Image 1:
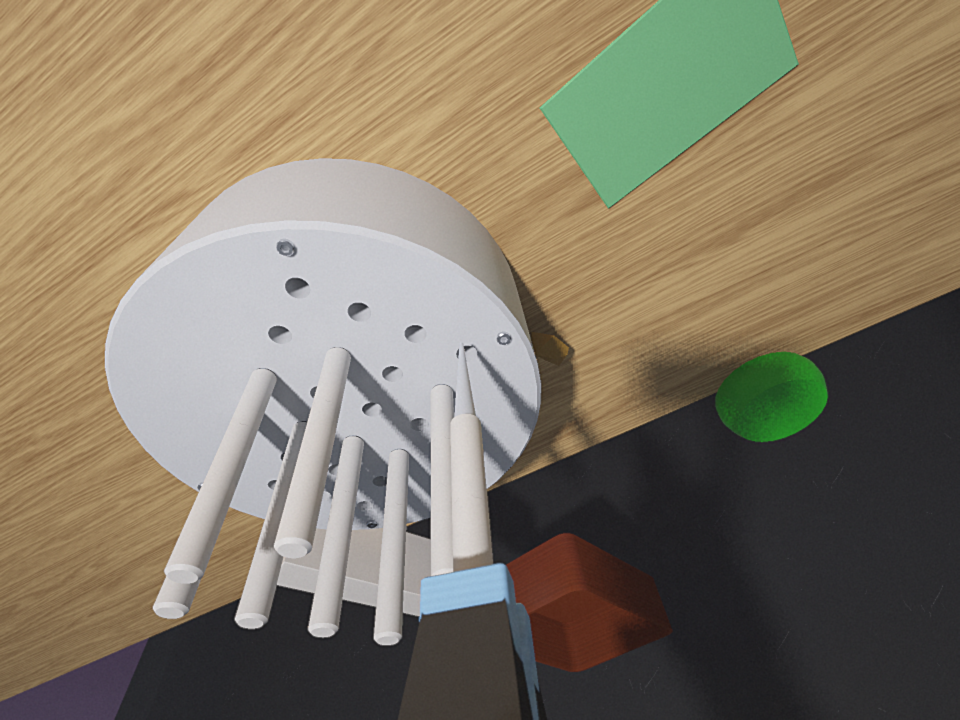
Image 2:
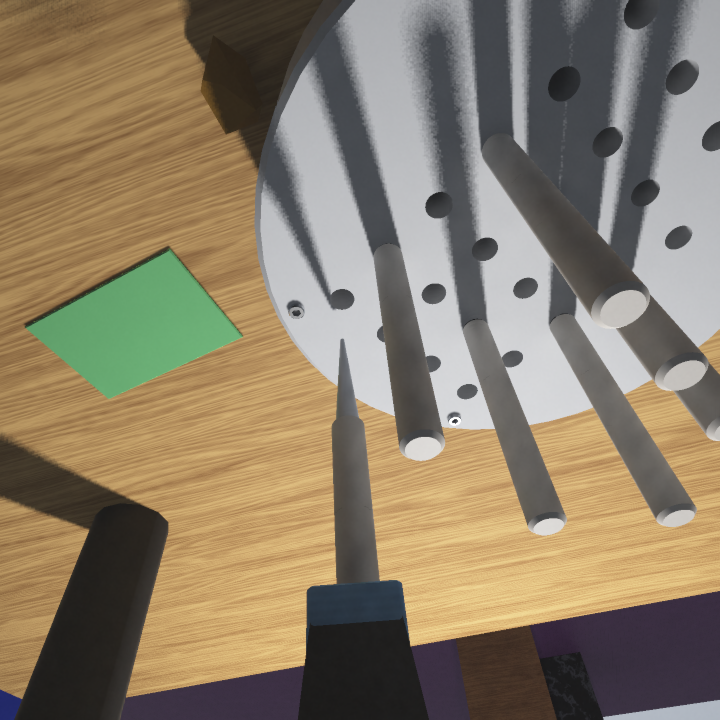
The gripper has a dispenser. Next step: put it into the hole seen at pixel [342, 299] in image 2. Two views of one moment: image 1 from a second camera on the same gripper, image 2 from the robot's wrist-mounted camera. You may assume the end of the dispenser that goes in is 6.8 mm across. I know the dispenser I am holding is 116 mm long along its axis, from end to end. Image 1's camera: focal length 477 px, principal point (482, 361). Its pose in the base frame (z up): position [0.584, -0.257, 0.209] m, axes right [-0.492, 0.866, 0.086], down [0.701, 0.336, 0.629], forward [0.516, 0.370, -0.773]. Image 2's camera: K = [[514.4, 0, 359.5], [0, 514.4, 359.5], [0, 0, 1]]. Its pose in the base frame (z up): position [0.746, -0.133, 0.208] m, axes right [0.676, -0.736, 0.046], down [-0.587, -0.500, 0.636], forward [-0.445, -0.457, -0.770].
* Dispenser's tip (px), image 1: (461, 343)
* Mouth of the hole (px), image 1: (466, 353)
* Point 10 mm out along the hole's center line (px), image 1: (468, 370)
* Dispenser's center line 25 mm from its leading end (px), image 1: (463, 392)
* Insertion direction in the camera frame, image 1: [-0.09, -0.63, 0.77]
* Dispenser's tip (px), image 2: (342, 340)
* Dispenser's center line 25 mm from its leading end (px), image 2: (345, 392)
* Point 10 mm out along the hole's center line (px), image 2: (342, 317)
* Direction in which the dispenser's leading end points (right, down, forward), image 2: [-0.07, -0.63, 0.77]
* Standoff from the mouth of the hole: 7.6 mm
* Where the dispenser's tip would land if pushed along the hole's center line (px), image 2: (341, 326)
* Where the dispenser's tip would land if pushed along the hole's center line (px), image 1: (460, 331)
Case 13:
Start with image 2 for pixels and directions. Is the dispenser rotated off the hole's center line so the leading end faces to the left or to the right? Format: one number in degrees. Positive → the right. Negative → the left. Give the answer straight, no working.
-1
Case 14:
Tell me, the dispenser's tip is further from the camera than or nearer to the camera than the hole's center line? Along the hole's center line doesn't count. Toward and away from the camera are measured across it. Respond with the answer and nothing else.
Further
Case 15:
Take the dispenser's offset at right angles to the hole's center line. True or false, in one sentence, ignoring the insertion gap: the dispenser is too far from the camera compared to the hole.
True, it is too far from the camera.
